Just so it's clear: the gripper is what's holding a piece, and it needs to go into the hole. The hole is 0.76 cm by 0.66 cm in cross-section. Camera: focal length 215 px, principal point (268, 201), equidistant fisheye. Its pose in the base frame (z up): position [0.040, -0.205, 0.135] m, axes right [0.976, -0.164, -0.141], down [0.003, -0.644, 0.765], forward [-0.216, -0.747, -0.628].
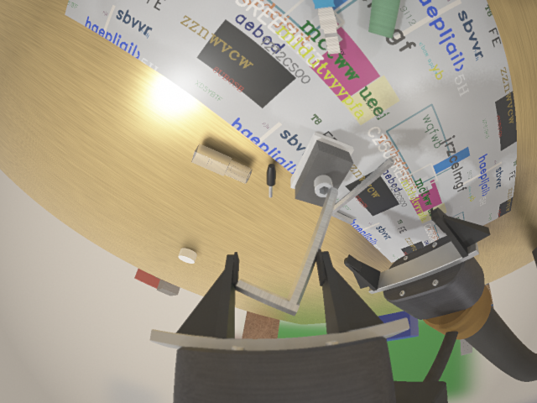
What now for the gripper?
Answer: Tilt the piece's back end 21° right and 4° towards the camera, pivoting on its tip. Twist it 11° clockwise, as seen from its back end. Shift the piece 6.4 mm left. Then push it straight in.
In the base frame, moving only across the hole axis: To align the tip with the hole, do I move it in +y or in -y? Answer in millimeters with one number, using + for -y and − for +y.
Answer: 0.7
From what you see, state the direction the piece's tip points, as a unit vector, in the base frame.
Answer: [0.28, -0.01, -0.96]
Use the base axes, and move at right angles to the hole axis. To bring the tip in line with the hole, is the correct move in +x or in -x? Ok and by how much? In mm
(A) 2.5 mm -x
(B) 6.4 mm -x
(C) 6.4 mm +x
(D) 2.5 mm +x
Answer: B
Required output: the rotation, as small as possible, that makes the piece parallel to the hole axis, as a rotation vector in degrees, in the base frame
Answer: [-7, 20, -2]
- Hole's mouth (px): (324, 190)
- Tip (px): (333, 190)
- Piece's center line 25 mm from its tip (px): (324, 218)
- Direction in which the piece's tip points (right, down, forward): [0.41, -0.72, 0.55]
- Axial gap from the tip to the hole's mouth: 1.1 mm
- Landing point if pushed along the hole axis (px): (333, 189)
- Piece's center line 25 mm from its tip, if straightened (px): (338, 216)
